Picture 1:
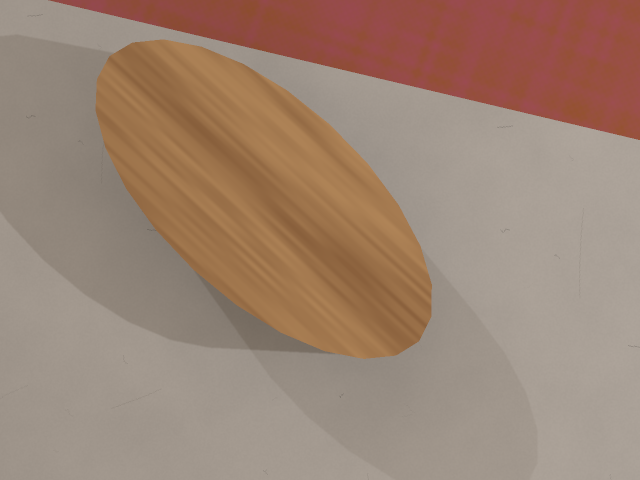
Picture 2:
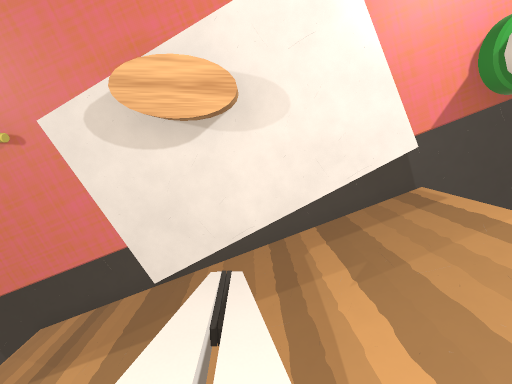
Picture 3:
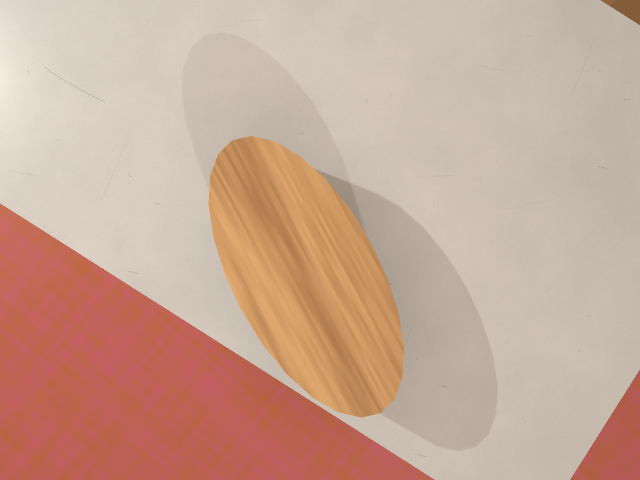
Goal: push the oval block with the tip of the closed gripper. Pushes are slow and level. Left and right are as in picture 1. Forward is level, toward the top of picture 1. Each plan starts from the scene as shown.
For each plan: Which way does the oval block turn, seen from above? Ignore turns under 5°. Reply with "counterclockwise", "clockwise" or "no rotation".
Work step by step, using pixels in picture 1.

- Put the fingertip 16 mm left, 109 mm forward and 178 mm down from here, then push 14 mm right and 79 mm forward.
Center of mass: (265, 202)
Path: (127, 286) to (172, 57)
Looking along the push, its line passes 41 mm left of the center of mass.
Pushing on the left turns it clockwise.
Answer: clockwise

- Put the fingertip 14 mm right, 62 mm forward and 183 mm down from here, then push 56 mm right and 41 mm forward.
Center of mass: (265, 202)
Path: (215, 428) to (380, 306)
Looking along the push, its line passes 51 mm right of the center of mass.
Pushing on the right turns it counterclockwise.
Answer: counterclockwise

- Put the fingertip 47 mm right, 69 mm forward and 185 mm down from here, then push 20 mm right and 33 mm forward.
Center of mass: (265, 202)
Path: (315, 404) to (375, 307)
Looking along the push, its line passes 50 mm right of the center of mass.
Pushing on the right turns it counterclockwise.
Answer: counterclockwise

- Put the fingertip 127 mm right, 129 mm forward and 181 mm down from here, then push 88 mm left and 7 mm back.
Center of mass: (265, 202)
Path: (550, 228) to (291, 248)
Looking along the push, its line passes 16 mm left of the center of mass.
Pushing on the left turns it clockwise.
Answer: clockwise

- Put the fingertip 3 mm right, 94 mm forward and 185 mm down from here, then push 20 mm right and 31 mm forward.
Center of mass: (265, 202)
Path: (186, 331) to (244, 240)
The line of the push goes through the center of mass.
That leaves almost no lever to turn it.
Answer: no rotation
